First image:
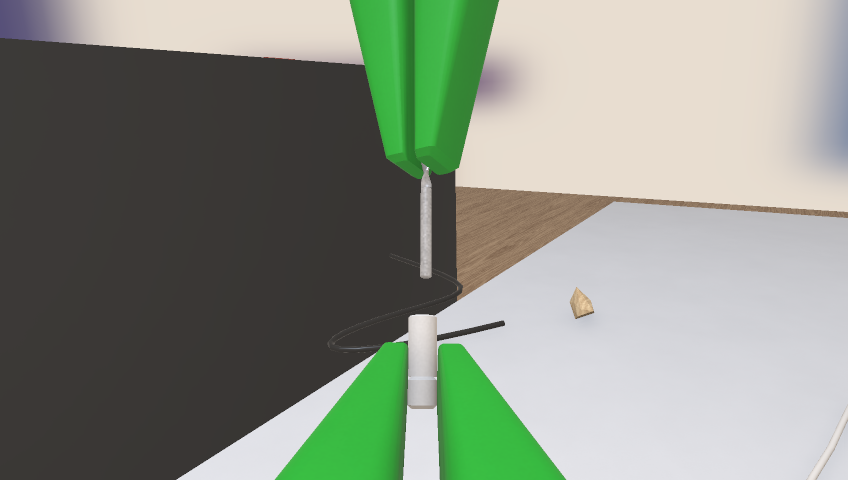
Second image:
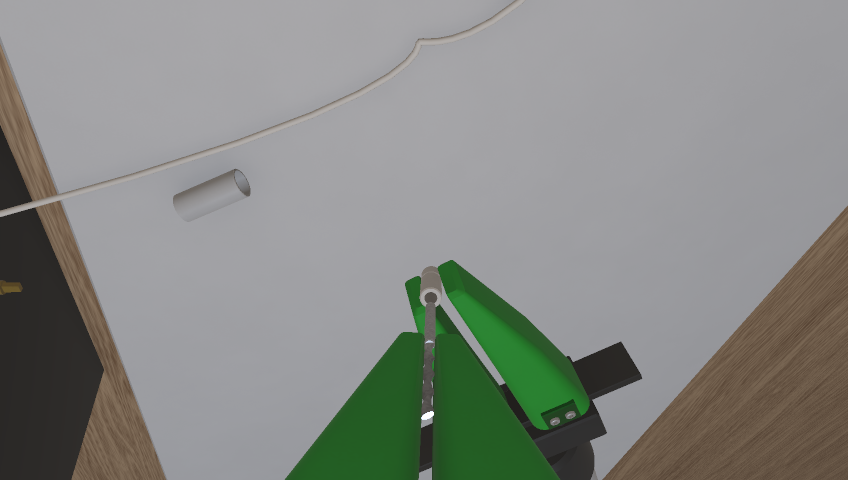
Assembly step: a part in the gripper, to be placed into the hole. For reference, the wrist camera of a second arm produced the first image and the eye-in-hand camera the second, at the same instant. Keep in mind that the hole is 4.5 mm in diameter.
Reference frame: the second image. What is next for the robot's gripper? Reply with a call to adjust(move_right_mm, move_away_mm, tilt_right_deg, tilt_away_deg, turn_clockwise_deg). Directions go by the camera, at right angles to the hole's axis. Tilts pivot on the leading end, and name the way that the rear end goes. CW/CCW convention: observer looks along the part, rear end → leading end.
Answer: adjust(0.0, 1.7, 0, 0, 0)
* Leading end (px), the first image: [425, 277]
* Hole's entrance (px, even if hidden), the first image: [422, 316]
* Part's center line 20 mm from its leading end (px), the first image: [426, 210]
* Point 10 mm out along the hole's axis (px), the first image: [422, 280]
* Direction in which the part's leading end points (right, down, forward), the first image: [0.00, 0.96, -0.27]
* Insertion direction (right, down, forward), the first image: [0.00, 0.96, -0.27]
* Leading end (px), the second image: [430, 306]
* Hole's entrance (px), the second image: [430, 298]
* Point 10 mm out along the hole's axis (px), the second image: [430, 309]
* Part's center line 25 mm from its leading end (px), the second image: [429, 341]
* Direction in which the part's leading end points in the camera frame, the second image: [0.02, -0.27, 0.96]
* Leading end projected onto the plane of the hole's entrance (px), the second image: [431, 293]
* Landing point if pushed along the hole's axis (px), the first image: [425, 316]

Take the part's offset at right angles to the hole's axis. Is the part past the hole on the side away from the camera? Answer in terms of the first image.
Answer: Yes

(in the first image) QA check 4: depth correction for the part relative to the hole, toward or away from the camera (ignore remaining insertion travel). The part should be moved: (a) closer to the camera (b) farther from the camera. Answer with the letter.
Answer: a
